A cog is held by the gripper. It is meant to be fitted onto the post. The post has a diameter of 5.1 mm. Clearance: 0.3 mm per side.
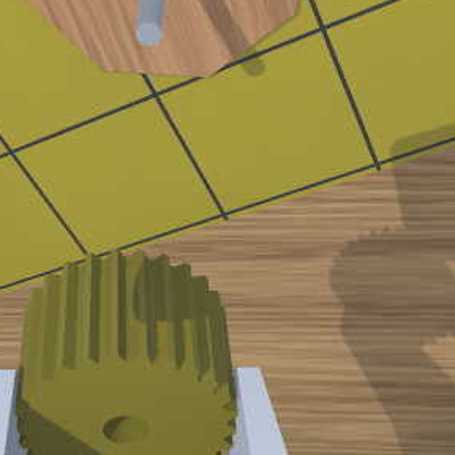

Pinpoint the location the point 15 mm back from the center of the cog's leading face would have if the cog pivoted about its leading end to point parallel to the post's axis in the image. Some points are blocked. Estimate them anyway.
x=115, y=412

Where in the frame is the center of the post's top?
x=148, y=34

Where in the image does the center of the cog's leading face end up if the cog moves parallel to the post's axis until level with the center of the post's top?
x=155, y=39

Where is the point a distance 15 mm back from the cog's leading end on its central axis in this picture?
x=125, y=409

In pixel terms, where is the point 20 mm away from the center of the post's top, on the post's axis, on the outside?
x=141, y=92

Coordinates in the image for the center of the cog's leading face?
x=124, y=325

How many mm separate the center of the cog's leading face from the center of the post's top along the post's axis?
75.3 mm

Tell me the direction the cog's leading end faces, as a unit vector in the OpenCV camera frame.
[-0.01, -0.70, 0.72]

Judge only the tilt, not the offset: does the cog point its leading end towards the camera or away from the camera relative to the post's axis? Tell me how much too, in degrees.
away, 3.1°

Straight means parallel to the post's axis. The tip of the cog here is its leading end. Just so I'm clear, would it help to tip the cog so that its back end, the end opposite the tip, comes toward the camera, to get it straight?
No

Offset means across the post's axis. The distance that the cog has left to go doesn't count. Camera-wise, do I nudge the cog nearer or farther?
nearer

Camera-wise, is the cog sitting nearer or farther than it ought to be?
farther
